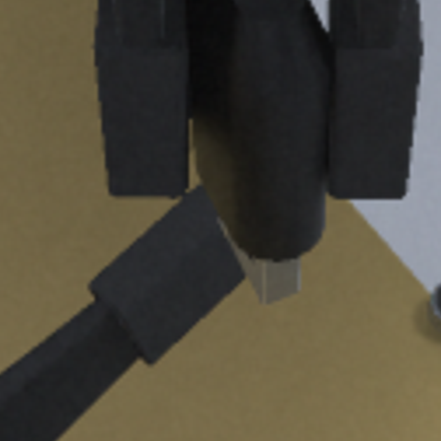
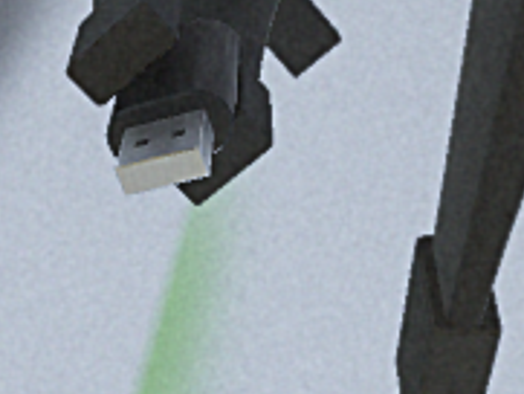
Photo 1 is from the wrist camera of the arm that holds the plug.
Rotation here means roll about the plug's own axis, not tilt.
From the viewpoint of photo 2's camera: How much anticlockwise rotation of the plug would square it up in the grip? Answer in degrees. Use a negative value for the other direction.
25
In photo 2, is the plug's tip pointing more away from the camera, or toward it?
Toward
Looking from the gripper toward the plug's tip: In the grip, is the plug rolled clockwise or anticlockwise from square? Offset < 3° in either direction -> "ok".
Anticlockwise
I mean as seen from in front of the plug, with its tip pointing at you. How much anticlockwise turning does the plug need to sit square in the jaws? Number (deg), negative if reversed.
25
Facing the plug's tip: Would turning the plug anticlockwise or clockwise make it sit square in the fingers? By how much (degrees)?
Anticlockwise, 25°
